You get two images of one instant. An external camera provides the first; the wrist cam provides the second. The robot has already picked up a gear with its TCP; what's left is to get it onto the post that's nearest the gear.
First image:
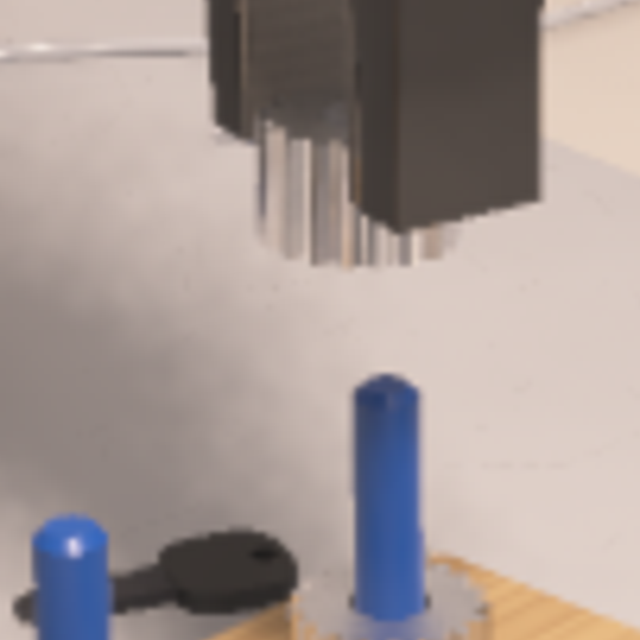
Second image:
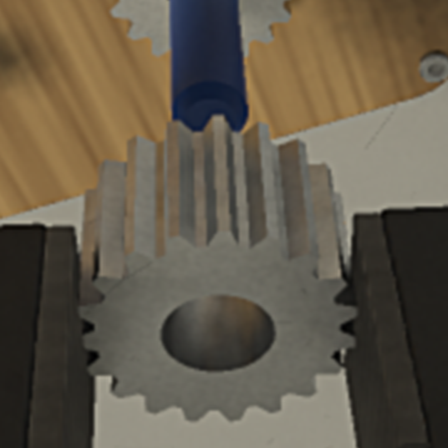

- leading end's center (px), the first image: (360, 233)
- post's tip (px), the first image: (386, 384)
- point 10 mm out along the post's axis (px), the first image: (384, 307)
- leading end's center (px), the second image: (213, 219)
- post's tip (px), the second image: (210, 120)
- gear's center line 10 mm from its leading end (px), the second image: (216, 294)
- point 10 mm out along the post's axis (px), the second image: (213, 178)
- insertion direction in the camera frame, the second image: [-0.09, -0.70, 0.71]
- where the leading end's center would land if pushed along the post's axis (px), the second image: (206, 94)
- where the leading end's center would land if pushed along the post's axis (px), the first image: (362, 390)

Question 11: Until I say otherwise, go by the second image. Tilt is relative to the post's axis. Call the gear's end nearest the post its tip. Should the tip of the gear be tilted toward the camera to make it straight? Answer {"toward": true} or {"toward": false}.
{"toward": false}

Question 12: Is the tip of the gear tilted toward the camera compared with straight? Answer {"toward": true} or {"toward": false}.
{"toward": true}

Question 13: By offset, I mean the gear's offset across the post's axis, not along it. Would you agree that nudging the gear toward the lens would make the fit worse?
Yes

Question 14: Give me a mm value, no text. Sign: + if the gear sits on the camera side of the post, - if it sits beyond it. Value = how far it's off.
3

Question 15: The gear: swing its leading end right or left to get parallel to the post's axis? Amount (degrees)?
left, 1°

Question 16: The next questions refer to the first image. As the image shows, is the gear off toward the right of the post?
No

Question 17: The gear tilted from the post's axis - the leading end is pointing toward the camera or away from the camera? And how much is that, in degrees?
0°
